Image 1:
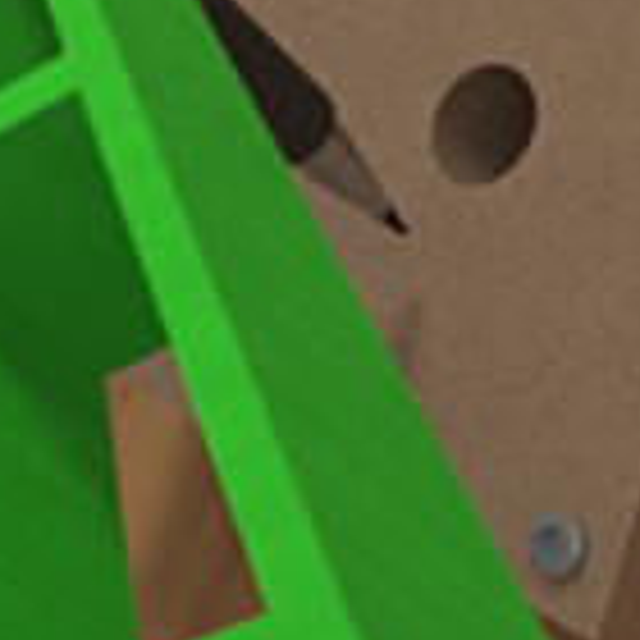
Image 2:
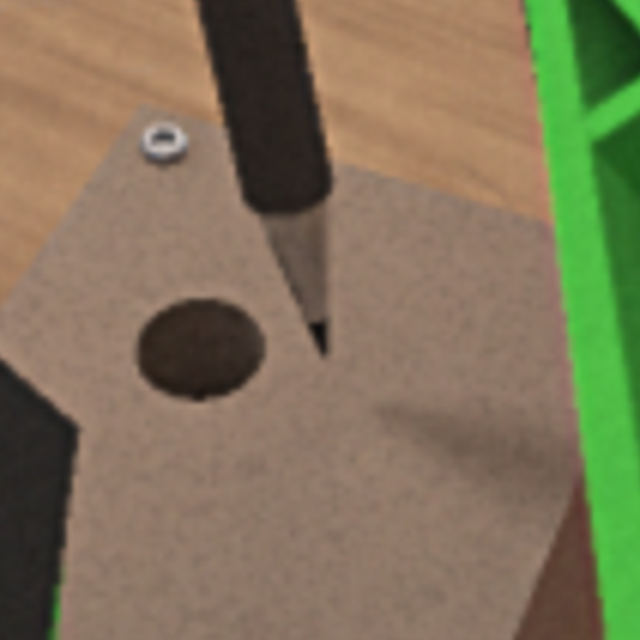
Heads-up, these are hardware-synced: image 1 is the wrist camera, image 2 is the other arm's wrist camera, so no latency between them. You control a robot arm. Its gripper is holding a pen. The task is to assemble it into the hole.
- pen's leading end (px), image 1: [404, 231]
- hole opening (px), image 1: [482, 123]
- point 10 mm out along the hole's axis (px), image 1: [415, 86]
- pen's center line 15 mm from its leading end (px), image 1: [321, 150]
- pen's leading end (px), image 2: [324, 353]
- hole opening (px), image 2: [200, 348]
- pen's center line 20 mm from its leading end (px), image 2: [286, 182]
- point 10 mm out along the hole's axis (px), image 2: [194, 280]
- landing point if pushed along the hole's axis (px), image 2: [325, 388]
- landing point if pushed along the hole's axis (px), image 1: [440, 249]
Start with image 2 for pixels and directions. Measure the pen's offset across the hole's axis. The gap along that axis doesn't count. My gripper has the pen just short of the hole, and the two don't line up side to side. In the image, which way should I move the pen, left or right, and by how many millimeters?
Left, 12 mm
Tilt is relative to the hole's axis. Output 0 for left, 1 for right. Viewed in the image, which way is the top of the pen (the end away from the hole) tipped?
0
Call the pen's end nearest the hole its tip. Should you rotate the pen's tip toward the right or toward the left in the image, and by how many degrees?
Toward the left, 8°
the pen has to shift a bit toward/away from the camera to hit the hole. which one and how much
away, 6 mm
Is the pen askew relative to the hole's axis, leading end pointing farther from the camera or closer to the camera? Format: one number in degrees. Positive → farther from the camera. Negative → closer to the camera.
-11
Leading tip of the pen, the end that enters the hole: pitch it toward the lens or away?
Away
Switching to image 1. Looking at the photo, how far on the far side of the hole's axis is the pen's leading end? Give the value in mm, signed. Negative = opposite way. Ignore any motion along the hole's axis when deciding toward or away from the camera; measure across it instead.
-2
